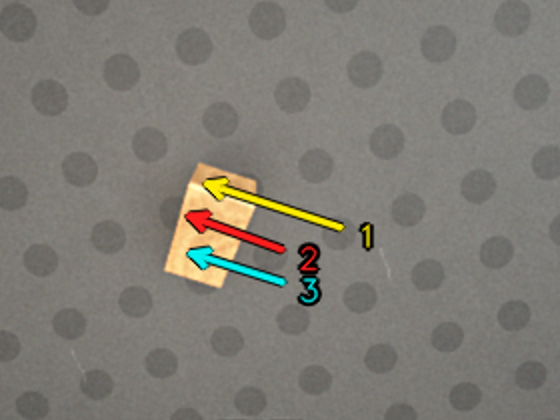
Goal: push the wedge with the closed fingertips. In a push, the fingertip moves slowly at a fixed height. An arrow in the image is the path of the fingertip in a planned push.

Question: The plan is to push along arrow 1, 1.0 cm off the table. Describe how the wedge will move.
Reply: It slides, and turns counterclockwise by about 55° (seen from above).
